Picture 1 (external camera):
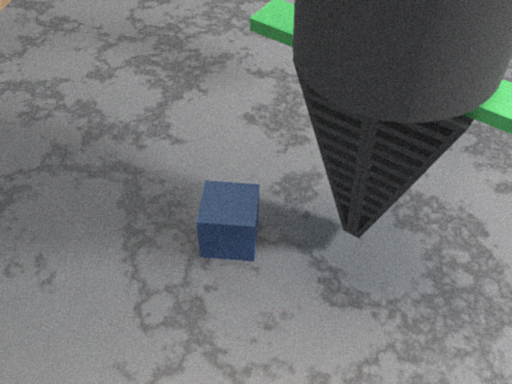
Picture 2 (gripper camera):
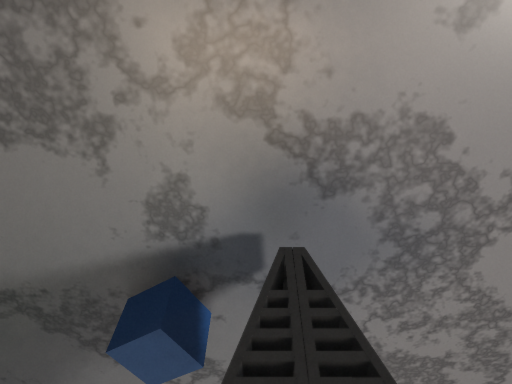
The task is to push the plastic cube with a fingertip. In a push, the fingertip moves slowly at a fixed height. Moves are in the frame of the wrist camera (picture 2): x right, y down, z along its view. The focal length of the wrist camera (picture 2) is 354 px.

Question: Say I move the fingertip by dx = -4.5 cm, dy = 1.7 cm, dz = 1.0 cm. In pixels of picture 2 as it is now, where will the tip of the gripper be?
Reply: (163, 306)

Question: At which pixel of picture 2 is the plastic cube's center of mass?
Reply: (163, 330)

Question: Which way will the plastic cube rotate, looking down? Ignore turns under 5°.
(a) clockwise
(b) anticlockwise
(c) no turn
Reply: b
